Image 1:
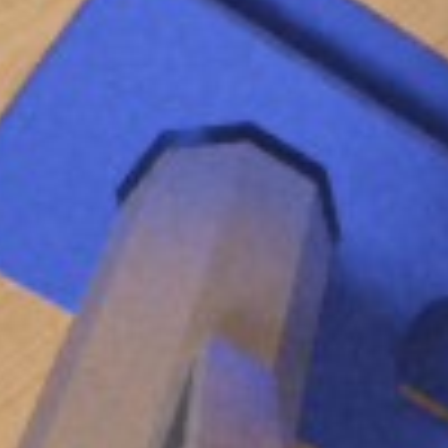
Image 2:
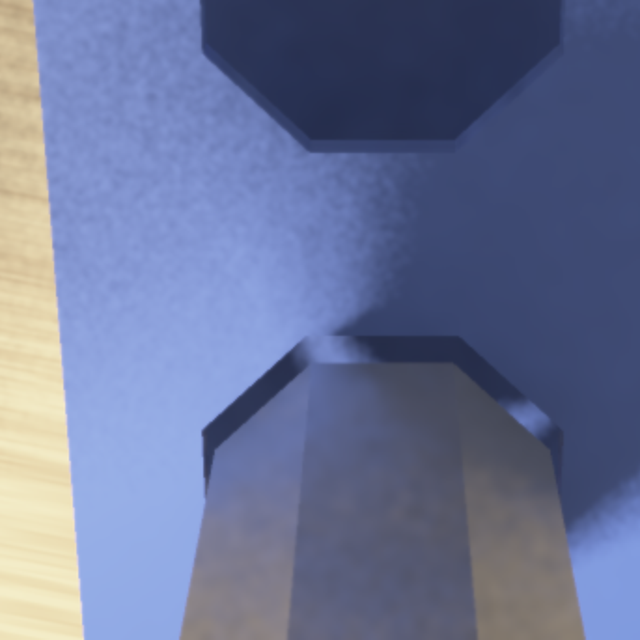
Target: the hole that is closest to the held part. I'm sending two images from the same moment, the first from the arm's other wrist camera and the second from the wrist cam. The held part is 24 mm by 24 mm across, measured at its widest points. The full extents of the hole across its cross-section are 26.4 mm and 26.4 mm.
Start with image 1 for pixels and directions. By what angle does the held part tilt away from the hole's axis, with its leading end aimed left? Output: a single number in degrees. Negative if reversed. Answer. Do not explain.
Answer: -0.2
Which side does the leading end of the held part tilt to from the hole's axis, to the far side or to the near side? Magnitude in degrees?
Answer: near side, 0.4°
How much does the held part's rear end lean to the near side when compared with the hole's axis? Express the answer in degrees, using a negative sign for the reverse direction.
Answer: -0.4
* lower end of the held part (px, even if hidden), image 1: (229, 222)
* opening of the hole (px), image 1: (229, 216)
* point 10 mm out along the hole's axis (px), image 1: (213, 268)
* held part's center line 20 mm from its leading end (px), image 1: (194, 334)
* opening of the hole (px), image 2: (382, 494)
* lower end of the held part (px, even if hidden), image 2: (382, 500)
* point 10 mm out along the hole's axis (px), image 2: (381, 579)
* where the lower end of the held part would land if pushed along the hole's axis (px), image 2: (382, 492)
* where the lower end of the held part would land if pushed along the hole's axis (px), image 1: (231, 217)
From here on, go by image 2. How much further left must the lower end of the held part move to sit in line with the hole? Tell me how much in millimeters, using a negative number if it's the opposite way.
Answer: 0.0
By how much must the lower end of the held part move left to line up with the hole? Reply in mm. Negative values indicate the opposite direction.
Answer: 0.0
